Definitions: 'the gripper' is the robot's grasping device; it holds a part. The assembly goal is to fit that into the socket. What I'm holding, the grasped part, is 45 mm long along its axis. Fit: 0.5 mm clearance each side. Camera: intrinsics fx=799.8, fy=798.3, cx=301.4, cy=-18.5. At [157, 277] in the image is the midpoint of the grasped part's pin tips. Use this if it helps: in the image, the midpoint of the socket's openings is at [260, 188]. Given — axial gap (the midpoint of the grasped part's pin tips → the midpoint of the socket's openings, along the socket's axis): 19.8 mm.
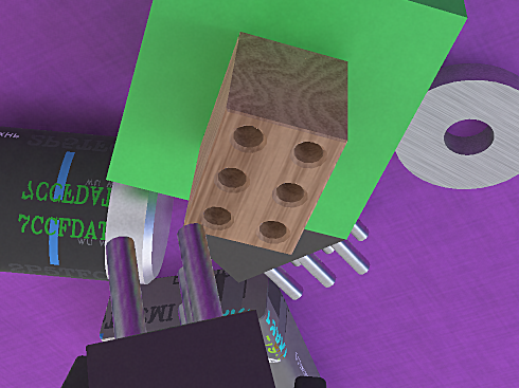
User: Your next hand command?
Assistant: Swing the part's back end 19° left and 2° towards the camera, pivoting on its tip. Twist it 13° clockwise, as seen from its back end. Move the part 16.3 mm right and 5.2 mm towards the camera. Then slide it straight in.
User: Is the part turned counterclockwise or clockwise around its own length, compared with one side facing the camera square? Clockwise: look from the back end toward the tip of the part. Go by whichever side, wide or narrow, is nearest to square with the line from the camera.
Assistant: Clockwise
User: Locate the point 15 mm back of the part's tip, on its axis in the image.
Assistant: [169, 357]
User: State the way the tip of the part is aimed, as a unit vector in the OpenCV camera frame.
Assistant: [-0.27, -0.61, 0.75]
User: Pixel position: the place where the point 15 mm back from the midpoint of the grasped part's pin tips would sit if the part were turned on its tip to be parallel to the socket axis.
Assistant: [139, 356]
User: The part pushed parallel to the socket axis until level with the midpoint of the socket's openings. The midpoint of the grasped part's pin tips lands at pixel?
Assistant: [176, 192]
